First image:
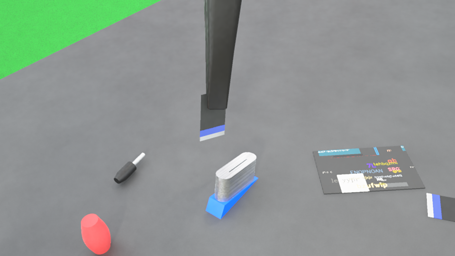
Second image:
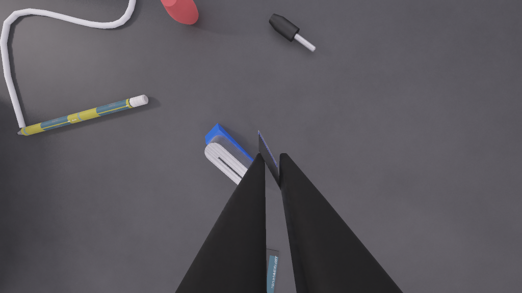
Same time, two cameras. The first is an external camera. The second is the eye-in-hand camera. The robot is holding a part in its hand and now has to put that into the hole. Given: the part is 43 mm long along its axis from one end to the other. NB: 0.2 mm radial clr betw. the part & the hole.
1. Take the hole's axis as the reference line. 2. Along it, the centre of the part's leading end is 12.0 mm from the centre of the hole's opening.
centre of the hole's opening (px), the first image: [238, 165]
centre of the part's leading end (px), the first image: [212, 137]
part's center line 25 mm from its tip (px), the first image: [213, 112]
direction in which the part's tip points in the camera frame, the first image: [-0.06, 0.88, 0.47]
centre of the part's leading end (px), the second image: [267, 147]
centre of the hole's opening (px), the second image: [231, 169]
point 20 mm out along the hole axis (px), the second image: [228, 180]
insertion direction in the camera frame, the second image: [0.01, -0.28, 0.96]
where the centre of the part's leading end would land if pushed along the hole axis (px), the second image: [267, 142]
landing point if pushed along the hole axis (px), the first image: [211, 149]
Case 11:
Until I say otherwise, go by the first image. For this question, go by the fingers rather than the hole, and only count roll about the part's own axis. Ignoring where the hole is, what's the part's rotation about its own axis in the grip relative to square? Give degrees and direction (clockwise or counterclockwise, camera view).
27° counterclockwise
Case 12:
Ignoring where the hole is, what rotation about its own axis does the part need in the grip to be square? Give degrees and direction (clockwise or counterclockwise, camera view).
27° clockwise
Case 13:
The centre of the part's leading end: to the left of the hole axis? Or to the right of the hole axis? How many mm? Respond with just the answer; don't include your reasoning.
left, 23.8 mm
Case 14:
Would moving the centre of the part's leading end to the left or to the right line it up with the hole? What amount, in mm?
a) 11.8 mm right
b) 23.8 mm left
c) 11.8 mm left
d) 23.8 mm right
d
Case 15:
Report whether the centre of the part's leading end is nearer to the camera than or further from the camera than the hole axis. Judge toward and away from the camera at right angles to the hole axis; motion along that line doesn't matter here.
further
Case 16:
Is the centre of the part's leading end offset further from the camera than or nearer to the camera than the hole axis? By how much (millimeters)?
further, 22.2 mm
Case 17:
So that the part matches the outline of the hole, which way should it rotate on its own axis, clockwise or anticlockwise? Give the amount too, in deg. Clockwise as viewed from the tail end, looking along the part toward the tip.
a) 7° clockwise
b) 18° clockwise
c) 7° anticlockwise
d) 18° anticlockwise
d
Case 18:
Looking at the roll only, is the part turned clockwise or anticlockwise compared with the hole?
clockwise
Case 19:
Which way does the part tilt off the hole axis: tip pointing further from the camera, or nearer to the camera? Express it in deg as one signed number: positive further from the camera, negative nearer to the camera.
-1
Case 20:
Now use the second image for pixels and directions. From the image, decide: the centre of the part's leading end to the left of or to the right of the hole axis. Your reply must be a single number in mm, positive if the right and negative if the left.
21.4
